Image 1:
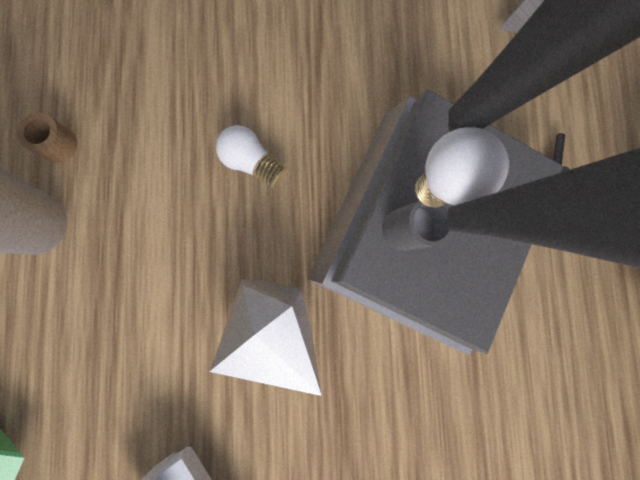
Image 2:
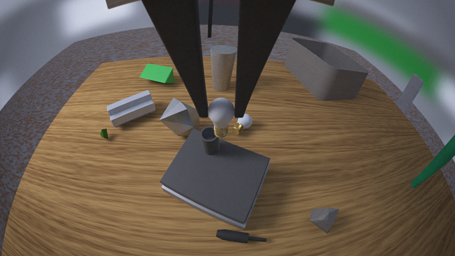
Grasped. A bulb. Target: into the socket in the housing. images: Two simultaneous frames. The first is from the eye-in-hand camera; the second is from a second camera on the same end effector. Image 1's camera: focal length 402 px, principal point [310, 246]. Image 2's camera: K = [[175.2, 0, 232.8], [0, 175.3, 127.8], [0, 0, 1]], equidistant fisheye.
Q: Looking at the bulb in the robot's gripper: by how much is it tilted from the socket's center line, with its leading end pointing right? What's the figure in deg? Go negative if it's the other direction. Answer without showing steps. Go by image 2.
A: -2.8
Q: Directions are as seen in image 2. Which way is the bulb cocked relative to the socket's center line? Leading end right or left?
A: Left
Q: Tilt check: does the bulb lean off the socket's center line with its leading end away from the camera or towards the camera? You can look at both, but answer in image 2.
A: Towards
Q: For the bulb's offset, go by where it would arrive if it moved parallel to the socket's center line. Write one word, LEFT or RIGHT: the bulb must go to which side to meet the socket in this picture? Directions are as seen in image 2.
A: LEFT
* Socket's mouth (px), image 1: [432, 221]
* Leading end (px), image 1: [432, 189]
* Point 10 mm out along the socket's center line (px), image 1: [447, 217]
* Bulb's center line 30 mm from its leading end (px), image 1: [474, 161]
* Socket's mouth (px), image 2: [209, 133]
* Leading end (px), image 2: [221, 132]
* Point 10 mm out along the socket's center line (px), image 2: [208, 126]
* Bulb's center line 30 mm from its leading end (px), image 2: [221, 106]
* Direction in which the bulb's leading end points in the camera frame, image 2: [-0.06, 0.67, 0.74]
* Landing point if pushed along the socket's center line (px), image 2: [221, 133]
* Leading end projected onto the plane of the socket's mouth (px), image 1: [431, 190]
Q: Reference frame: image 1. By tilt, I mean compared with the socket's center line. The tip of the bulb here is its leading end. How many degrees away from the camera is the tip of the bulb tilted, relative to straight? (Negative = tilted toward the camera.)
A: 5.7°
